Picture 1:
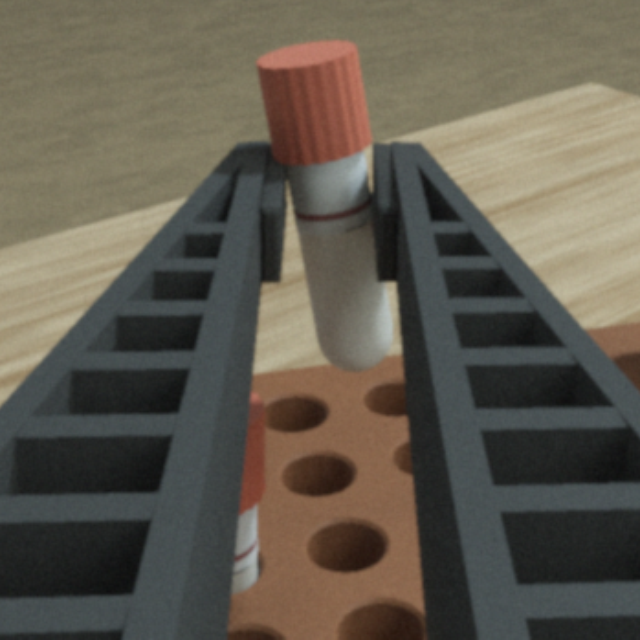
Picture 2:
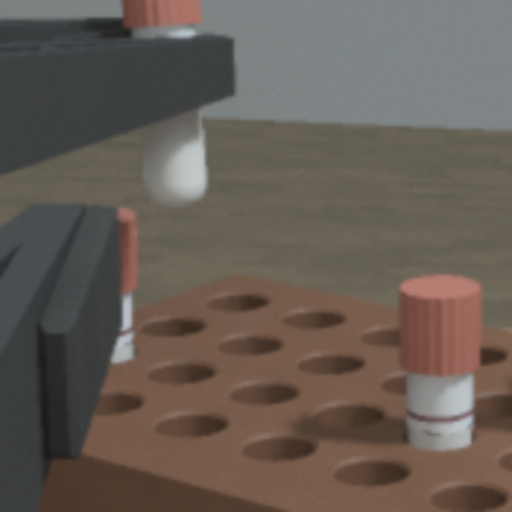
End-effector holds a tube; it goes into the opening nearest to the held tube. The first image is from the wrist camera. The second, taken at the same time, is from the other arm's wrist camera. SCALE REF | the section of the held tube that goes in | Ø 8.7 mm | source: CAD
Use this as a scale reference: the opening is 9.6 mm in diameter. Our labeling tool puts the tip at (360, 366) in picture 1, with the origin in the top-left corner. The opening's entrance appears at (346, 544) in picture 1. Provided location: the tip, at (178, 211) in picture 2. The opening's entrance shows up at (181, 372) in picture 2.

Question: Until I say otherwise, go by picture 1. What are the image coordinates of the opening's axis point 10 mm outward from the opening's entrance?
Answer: (347, 472)
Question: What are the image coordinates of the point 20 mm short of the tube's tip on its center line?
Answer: (332, 204)
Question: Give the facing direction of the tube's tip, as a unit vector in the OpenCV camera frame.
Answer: [0.14, 0.95, 0.26]
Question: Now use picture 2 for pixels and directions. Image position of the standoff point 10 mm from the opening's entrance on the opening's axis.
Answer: (179, 306)
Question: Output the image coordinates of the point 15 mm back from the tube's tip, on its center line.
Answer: (169, 106)
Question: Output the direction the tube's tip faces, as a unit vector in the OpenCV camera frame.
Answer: [0.07, 1.00, 0.07]
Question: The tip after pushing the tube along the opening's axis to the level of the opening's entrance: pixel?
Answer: (181, 375)
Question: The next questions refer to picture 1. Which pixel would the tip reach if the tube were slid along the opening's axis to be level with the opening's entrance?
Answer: (358, 548)
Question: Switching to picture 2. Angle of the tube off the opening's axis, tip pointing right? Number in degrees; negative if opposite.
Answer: 3
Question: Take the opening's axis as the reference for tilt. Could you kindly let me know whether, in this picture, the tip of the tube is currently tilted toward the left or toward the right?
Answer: The tip is tilted toward the right.
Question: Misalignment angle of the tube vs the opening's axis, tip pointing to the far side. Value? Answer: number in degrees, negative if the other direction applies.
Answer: -9
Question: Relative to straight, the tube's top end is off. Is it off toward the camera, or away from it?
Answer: away
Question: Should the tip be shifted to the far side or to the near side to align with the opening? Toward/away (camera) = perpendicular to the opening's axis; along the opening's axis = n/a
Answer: Far side
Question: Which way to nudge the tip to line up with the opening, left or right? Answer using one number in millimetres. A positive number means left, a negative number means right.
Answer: 0.1
